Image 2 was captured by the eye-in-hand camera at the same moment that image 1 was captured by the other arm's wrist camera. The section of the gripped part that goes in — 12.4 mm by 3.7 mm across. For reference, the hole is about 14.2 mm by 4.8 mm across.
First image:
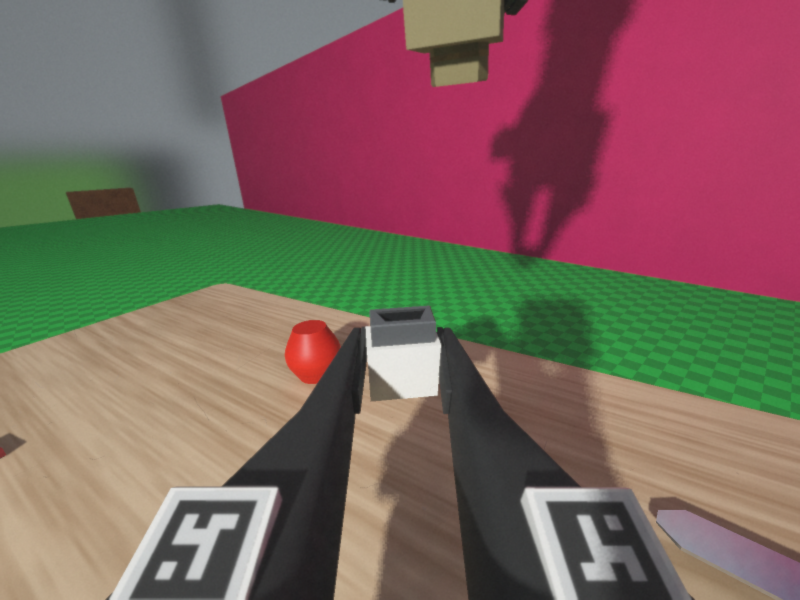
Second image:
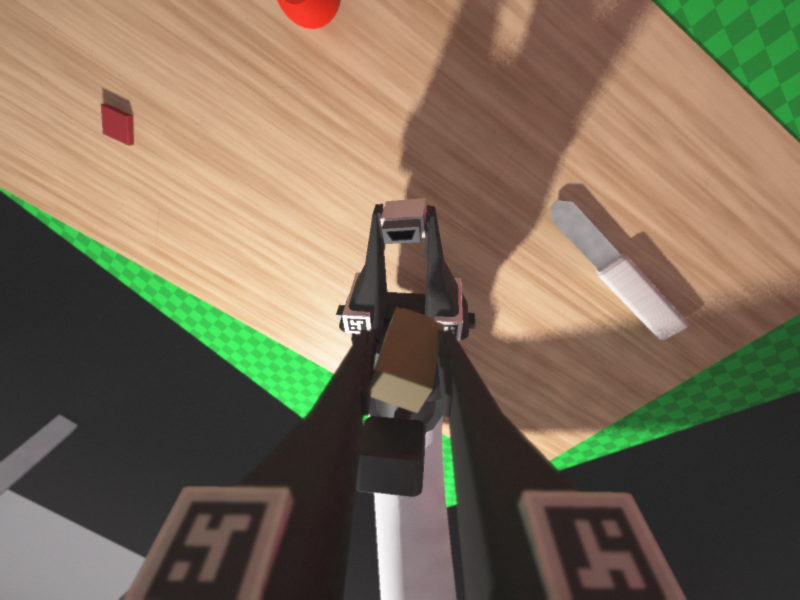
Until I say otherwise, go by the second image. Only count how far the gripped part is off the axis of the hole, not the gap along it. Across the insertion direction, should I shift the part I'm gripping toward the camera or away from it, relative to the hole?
I should shift it away from the camera.

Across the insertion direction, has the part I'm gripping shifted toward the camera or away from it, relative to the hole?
It has shifted toward the camera.

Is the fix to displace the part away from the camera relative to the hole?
Yes

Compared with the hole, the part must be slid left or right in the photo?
Left

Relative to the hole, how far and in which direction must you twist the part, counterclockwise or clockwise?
Twist it 24° counterclockwise.

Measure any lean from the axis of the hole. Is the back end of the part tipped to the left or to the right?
left

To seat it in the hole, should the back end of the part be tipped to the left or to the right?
right
